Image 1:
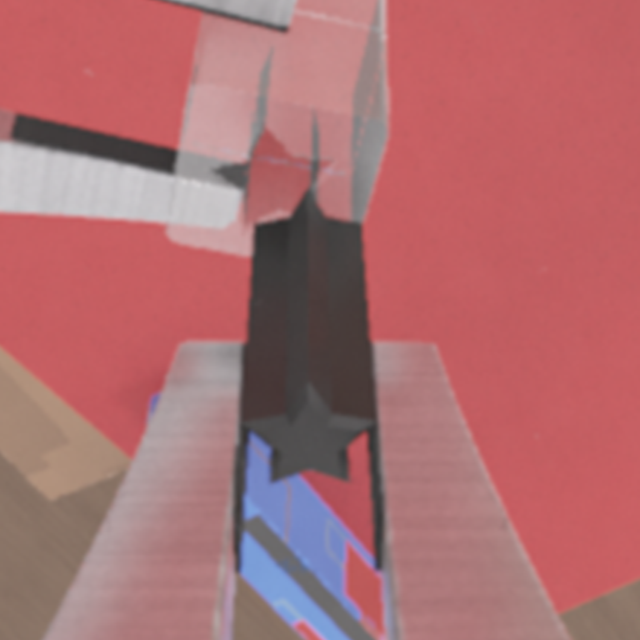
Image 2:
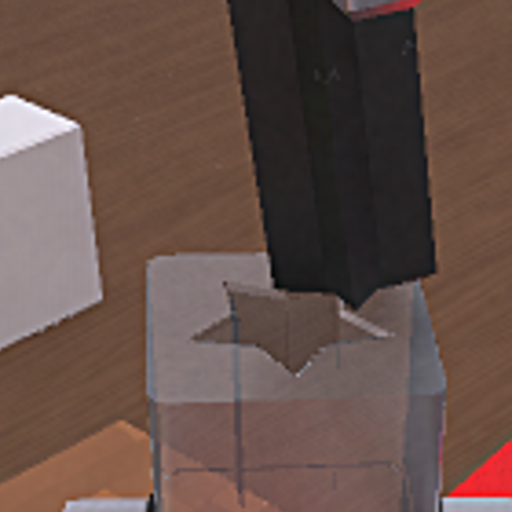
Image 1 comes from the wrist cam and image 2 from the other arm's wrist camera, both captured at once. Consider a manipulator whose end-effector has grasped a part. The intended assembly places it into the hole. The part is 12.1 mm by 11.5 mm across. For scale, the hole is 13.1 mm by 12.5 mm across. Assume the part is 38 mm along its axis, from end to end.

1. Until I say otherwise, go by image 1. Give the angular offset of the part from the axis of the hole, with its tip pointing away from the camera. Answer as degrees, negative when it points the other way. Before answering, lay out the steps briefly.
If it were straight, the part would be seen about 36° from end-on
It's seen about 29° from end-on
Its rear end leans 36 - 29 = 7° towards the camera, so its tip points away from the camera
Answer: +7

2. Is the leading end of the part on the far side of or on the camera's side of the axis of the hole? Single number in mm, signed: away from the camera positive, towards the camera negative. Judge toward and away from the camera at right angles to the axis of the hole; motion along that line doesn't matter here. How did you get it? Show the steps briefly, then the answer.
Image 1: tip at (308, 235), hole at (274, 183)
Image 2: tip at (356, 277), hole at (289, 320)
Let g be the gap along the axis, d the offset away from image 1's camera, and s the offset to the right in image 1
s ≈ 4.1 mm
In image 1 it looks 5.3 mm out along the axis: 0.56 g + 0.83 d - 0.02 s = 5.3
In image 2 it looks 3.2 mm out along the axis: 0.87 g + 0.1 d + 0.48 s = 3.2
Solving: g = 0.7 mm, d = 6.0 mm
Answer: +6.0

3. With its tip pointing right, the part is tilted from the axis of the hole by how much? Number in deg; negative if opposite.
-1

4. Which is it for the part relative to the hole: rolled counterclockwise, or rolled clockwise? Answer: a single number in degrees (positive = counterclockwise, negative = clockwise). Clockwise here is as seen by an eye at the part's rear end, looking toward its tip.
-6

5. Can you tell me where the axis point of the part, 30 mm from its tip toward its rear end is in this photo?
(308, 392)

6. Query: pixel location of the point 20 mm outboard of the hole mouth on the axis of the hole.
(264, 300)

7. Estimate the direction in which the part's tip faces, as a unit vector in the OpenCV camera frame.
[-0.05, -0.60, 0.80]

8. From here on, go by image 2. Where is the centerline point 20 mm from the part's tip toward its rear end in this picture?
(323, 9)

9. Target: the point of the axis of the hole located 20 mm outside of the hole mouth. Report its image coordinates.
(287, 46)

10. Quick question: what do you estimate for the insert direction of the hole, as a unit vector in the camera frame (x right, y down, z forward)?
[-0.03, 0.77, 0.63]

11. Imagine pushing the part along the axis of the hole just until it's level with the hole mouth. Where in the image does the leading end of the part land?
(356, 286)

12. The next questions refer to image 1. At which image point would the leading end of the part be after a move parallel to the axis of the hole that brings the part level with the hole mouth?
(308, 231)
